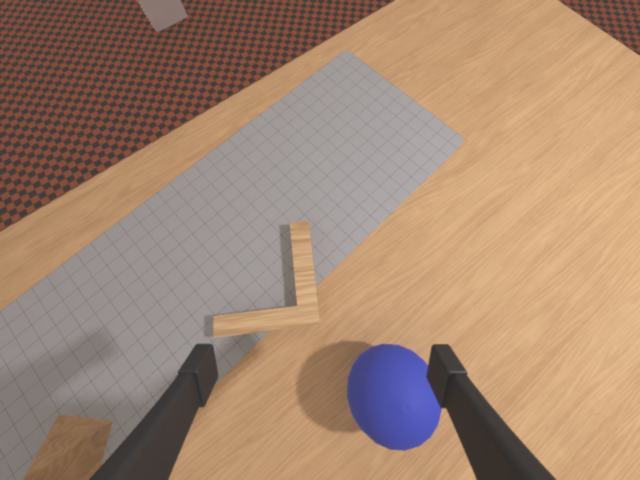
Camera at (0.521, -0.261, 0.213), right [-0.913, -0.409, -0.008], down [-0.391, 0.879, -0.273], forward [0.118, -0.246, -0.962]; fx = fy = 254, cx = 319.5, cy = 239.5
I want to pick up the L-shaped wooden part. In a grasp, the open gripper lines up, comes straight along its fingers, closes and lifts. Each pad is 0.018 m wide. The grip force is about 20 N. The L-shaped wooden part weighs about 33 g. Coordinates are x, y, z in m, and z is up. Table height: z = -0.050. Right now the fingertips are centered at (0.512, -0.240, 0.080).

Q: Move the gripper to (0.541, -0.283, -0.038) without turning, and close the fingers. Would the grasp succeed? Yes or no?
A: Yes

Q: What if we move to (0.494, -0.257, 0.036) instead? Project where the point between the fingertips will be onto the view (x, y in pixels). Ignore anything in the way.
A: (357, 334)

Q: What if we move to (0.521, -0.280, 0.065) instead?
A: (334, 279)
